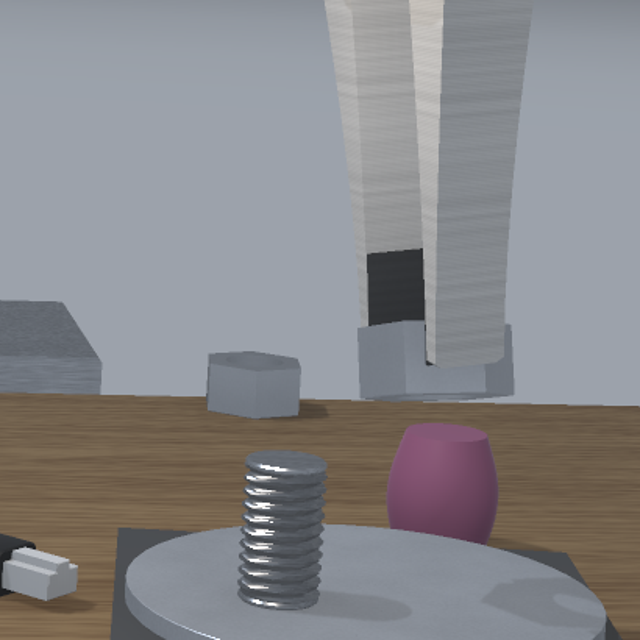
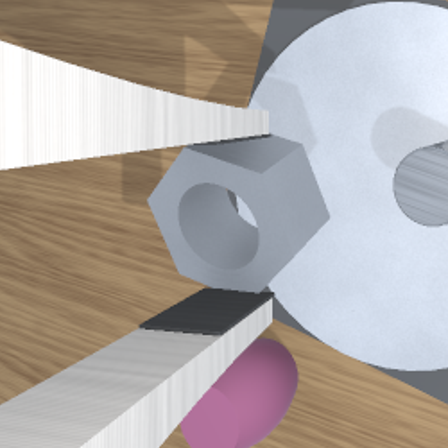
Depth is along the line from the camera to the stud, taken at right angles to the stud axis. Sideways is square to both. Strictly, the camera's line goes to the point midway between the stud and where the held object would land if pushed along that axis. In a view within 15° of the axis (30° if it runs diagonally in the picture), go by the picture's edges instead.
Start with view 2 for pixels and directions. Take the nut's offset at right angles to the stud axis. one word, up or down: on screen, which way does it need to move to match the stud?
down
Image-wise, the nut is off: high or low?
High
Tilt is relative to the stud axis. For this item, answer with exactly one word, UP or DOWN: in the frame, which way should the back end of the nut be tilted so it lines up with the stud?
UP
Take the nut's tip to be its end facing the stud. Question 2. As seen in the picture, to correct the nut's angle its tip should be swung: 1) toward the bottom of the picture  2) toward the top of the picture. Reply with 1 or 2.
1
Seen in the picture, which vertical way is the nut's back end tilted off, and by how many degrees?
Down, 15°
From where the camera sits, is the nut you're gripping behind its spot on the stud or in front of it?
Behind
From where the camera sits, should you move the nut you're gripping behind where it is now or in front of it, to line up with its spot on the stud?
In front
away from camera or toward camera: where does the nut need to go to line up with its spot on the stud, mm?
toward camera, 35 mm
